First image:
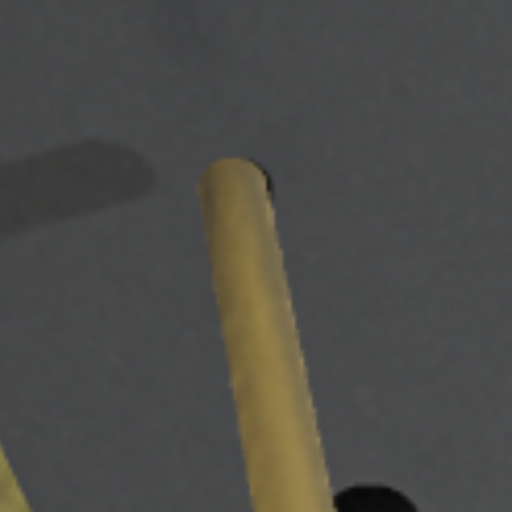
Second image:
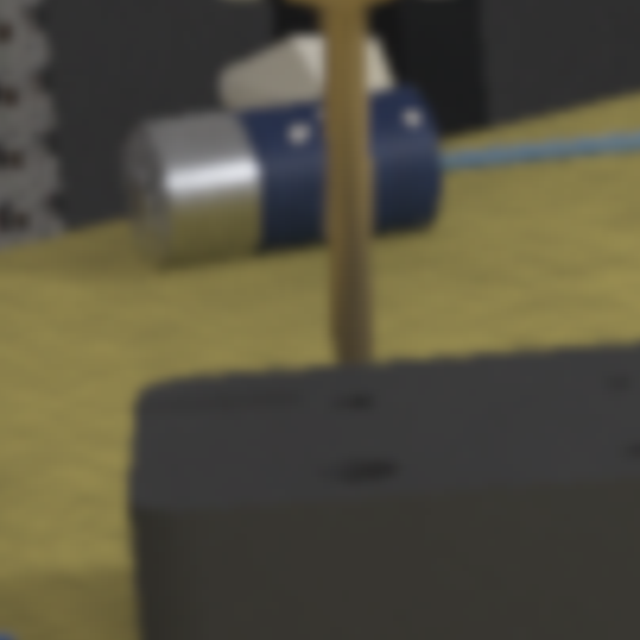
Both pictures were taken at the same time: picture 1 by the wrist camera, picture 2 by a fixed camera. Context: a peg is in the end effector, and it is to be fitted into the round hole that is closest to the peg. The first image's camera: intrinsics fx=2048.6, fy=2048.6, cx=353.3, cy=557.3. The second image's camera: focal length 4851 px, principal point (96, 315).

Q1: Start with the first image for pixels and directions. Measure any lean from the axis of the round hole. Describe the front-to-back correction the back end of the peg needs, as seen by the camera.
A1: Leaning toward the camera
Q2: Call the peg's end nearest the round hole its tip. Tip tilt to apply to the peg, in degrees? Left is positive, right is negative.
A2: -12°
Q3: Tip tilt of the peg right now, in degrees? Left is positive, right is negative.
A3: +12°
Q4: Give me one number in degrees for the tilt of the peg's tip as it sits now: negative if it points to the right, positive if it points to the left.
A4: +12°
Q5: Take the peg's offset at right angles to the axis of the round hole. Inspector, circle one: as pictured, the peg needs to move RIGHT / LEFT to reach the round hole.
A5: Right
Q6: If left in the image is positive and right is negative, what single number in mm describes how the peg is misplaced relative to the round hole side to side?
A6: +0.7 mm
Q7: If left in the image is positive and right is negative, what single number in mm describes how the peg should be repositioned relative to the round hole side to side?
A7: -0.7 mm
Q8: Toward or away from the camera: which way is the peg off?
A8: Toward the camera
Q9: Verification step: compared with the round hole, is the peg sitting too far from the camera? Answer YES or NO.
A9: NO
